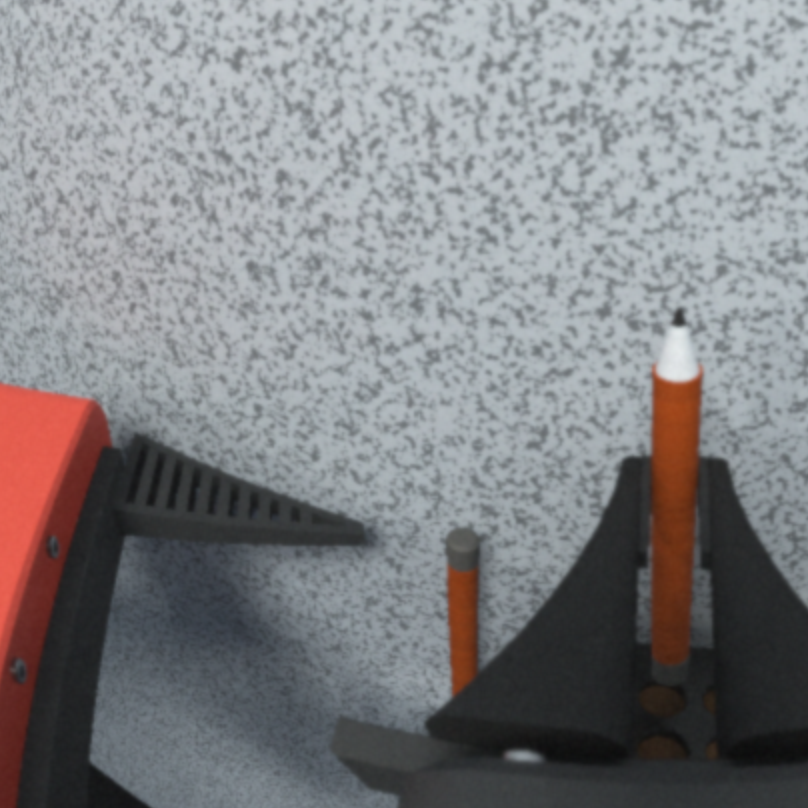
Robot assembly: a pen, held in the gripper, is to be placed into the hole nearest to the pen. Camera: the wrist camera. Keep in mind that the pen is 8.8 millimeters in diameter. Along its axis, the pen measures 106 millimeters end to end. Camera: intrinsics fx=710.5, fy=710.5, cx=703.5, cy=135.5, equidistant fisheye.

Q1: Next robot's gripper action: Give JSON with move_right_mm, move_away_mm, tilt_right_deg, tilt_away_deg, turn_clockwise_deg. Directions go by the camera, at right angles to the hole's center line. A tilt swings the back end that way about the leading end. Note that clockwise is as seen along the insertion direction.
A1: {"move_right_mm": 0.0, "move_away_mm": 0.0, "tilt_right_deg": 8, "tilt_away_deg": 0, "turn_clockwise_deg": 0}
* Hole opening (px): (663, 696)
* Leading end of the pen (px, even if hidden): (669, 673)
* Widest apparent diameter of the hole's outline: 49 px
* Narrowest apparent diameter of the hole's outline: 38 px
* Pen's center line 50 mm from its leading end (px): (672, 544)
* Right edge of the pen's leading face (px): (683, 676)
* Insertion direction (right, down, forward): [-0.17, 0.96, 0.24]
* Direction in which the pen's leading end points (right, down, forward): [-0.04, 0.97, 0.22]
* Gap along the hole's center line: 12.4 mm
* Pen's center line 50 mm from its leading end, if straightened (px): (705, 550)
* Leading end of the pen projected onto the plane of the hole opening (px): (663, 696)
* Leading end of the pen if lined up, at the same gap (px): (669, 673)
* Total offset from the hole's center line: 0.0 mm
